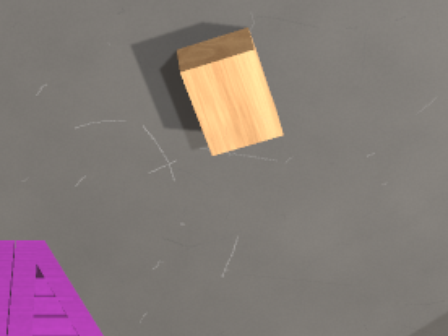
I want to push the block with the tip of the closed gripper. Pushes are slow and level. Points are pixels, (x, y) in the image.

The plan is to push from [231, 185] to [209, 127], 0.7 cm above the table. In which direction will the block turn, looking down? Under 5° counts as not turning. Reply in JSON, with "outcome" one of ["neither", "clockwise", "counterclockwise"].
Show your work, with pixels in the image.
In the image, it goes mostly up.
The center of mass is at [230, 92].
The push's line passes left of the center of mass.
Pushing up, left of the center of mass, turns it clockwise.
Answer: {"outcome": "clockwise"}
